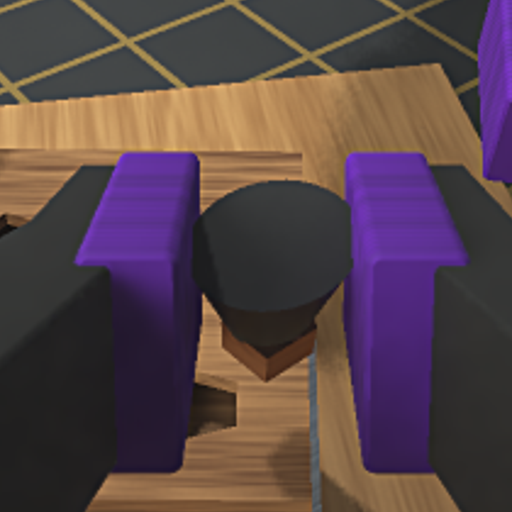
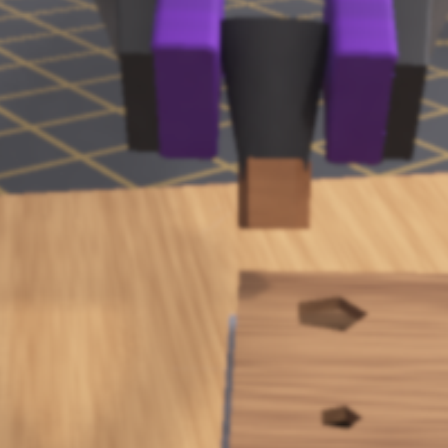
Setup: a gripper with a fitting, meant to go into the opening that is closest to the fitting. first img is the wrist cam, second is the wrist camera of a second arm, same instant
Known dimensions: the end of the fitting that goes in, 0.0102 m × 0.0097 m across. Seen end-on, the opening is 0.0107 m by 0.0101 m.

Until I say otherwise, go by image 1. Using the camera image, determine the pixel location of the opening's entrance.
[199, 403]

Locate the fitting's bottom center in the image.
[268, 337]

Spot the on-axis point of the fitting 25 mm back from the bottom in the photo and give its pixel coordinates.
[273, 255]

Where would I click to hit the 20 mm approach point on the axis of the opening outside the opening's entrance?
[194, 285]

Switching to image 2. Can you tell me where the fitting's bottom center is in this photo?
[273, 229]

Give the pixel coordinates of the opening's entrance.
[329, 313]

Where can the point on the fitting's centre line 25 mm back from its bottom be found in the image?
[273, 46]

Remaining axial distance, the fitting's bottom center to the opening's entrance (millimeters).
12.6 mm

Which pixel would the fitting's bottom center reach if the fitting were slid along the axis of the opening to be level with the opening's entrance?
[272, 309]

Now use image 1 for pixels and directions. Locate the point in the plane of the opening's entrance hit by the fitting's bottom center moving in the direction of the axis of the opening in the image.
[267, 409]

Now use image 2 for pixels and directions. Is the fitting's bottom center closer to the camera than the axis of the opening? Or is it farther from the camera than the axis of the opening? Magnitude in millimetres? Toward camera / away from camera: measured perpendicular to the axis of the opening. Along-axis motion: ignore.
farther, 0.5 mm

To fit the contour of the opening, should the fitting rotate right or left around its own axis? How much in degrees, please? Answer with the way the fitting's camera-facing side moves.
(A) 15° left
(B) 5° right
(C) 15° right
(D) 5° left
A

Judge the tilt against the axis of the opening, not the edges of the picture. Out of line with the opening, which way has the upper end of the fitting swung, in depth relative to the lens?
Away from the lens

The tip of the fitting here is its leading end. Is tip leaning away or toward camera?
toward

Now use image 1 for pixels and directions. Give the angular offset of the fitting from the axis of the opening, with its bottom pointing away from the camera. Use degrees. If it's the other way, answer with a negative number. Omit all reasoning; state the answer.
+24

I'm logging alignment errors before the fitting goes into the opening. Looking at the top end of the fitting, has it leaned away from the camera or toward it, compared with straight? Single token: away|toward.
toward
